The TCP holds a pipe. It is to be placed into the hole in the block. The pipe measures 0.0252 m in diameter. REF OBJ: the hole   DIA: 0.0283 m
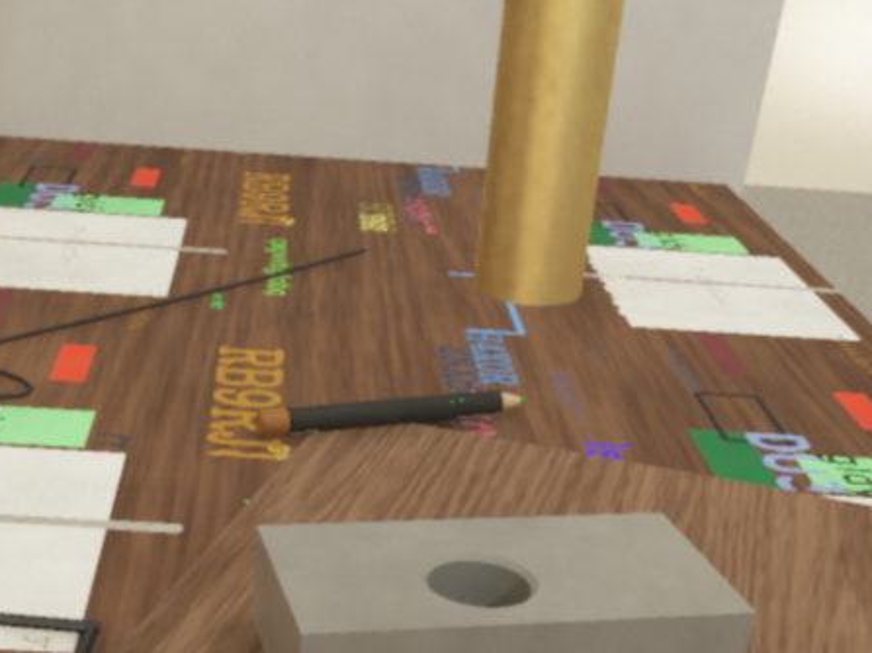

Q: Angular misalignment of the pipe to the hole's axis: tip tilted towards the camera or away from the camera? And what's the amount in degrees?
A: 0 degrees
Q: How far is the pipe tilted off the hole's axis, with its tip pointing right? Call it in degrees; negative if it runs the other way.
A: 1
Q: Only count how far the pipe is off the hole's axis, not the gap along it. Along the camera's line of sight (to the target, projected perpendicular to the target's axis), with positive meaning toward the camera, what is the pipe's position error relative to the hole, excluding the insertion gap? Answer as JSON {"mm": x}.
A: {"mm": 5}
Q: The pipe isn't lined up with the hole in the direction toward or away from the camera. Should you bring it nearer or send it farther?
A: Farther
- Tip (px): x=526, y=289
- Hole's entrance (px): x=479, y=579
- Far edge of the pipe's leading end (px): x=528, y=274
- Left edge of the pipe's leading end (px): x=473, y=284
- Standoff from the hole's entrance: 79 mm
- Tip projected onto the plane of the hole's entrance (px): x=481, y=588
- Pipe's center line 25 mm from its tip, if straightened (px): x=543, y=177
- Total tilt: 1 degree
